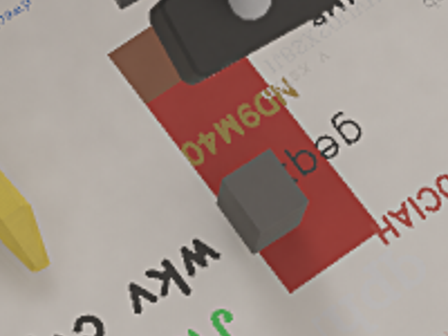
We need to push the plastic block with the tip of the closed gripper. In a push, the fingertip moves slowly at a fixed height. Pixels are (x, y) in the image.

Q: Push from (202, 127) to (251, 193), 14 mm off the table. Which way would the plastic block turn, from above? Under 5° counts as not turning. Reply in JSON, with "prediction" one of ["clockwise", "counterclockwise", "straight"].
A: {"prediction": "straight"}
